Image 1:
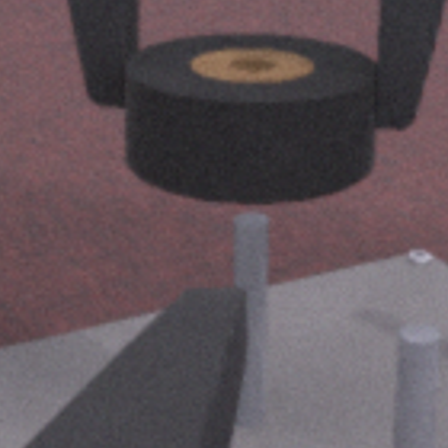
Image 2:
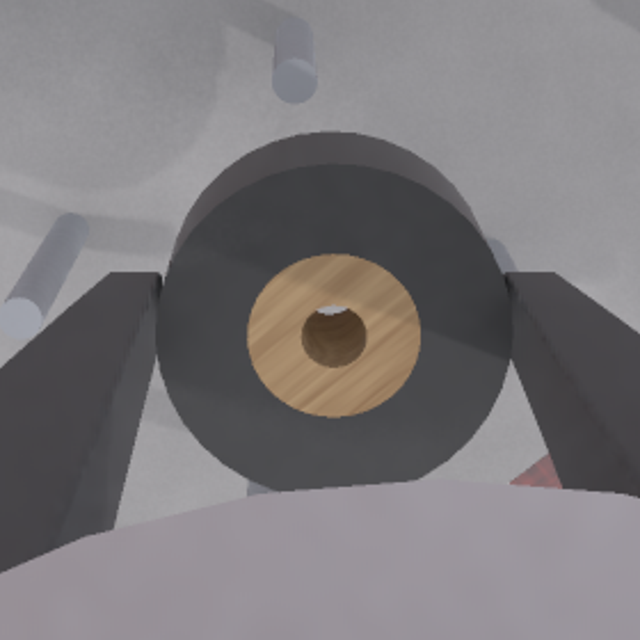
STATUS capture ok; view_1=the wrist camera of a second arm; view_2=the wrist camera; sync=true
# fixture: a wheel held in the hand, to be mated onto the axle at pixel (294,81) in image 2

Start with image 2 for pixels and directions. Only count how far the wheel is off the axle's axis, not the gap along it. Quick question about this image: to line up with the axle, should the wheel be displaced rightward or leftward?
It should be displaced leftward.
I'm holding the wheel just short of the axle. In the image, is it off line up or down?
down
